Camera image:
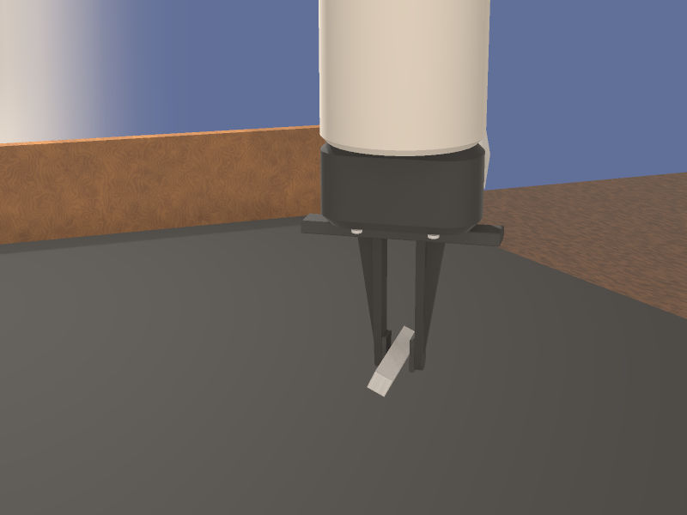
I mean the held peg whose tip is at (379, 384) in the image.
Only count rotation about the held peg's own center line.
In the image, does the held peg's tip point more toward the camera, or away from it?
toward
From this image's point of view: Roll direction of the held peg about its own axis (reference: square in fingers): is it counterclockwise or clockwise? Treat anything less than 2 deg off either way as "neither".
clockwise
